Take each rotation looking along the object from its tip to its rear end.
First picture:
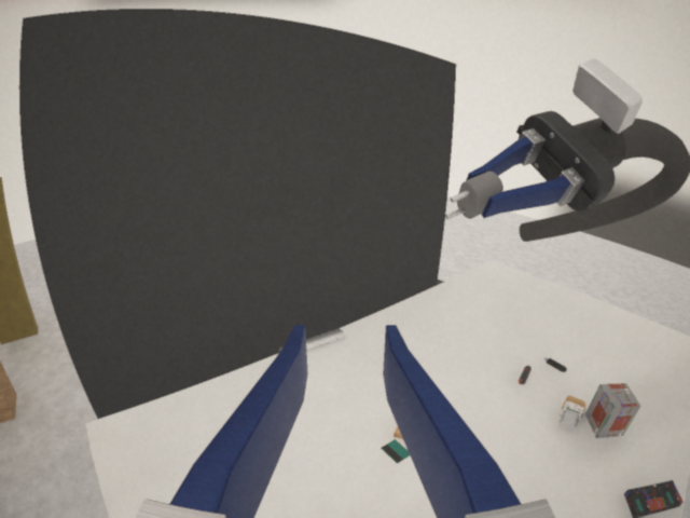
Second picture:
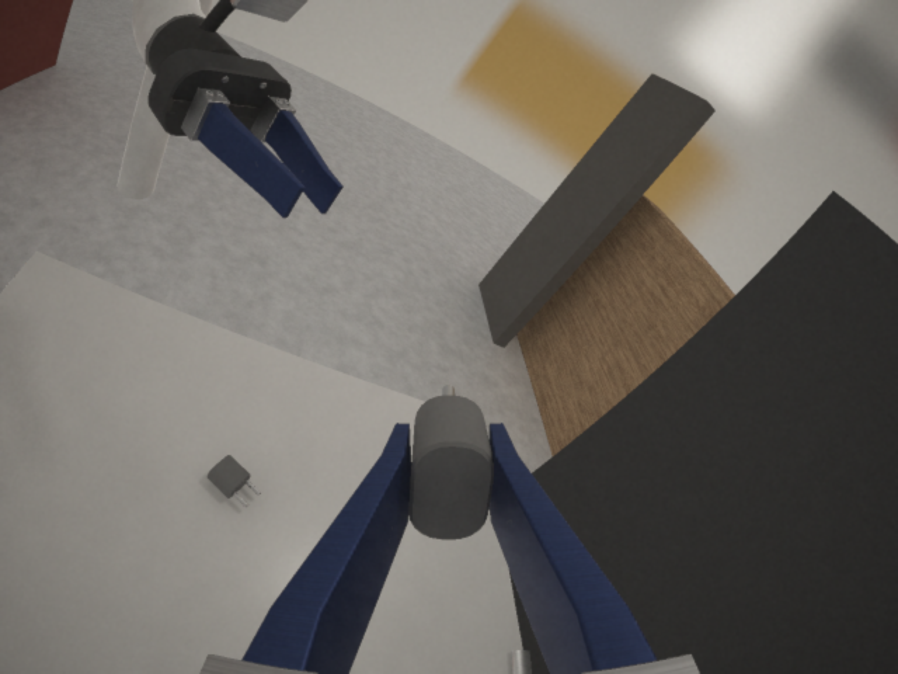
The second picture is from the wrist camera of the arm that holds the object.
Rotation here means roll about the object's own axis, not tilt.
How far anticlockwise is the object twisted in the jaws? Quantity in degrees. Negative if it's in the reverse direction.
+4.9
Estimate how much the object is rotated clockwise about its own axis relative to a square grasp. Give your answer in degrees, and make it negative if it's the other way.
-4.9
